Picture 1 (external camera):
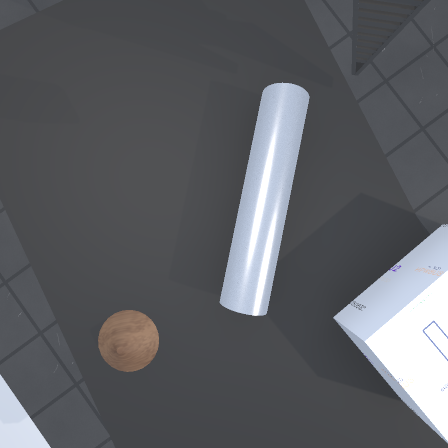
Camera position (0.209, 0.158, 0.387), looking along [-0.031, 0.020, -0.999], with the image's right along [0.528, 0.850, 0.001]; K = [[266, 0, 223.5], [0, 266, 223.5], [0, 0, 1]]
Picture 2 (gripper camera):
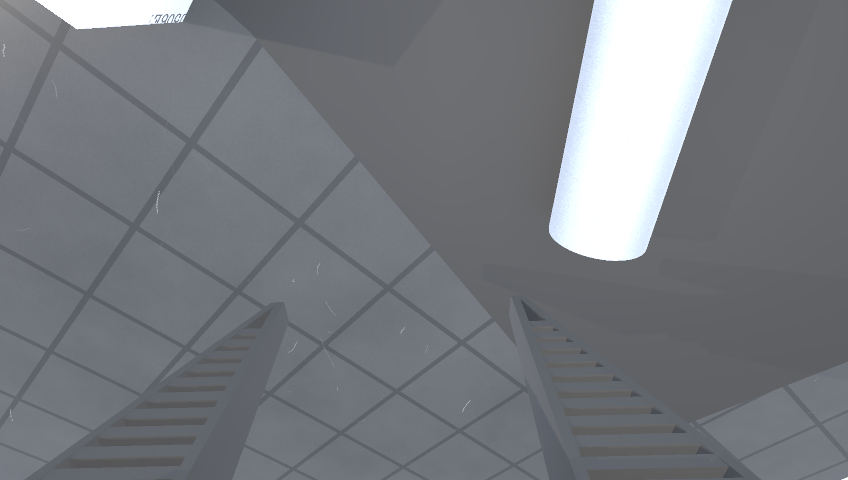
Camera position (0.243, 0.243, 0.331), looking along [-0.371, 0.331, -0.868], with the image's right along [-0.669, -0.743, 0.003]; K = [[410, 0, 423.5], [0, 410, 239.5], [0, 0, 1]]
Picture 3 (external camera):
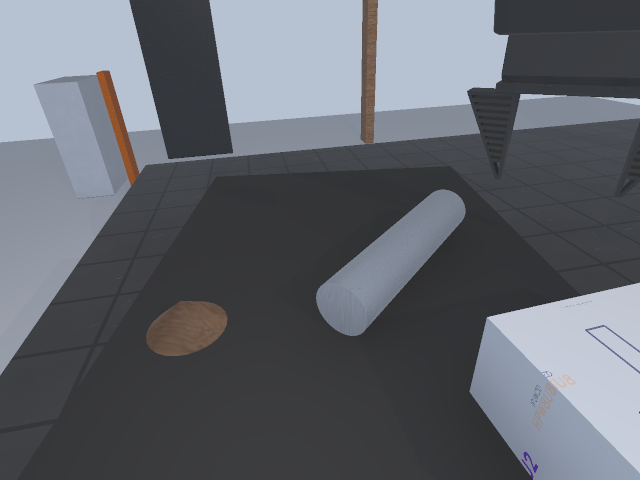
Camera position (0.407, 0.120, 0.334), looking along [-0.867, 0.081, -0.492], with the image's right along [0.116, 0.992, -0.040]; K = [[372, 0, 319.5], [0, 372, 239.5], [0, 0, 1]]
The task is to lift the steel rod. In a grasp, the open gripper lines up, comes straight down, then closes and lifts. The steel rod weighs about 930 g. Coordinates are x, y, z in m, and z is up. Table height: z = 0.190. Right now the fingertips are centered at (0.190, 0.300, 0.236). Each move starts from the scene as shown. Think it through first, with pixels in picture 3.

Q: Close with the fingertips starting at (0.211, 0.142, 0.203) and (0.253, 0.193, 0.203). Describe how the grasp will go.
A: Open fingertips: (326, 266) and (429, 298)
Their height above the table: 0.013 m
Way in: clear.
The fingers overlap it by 0.019 m from their tips.
Width at the pads: 0.032 m
Once gripped, the pads press on it about 5° from head-on.
Weight: about 930 g
Center of mass: (403, 249), 0.038 m horizontally from the middle of where it's gripped
That's more twist than the pads can resist.
Answer: It swings in the fingers, since they grip too far from its center of mass.

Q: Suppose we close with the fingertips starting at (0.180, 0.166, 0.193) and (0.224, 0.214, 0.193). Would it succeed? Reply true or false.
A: Open fingertips: (353, 251) and (443, 280)
Their height above the table: 0.003 m
Way in: clear.
The fingers overlap it by 0.029 m from their tips.
Width at the pads: 0.031 m
Once gripped, the pads press on it head-on.
Weight: about 930 g
Center of mass: (403, 249), 0.001 m horizontally from the middle of where it's gripped
The pads can hold that.
Answer: true
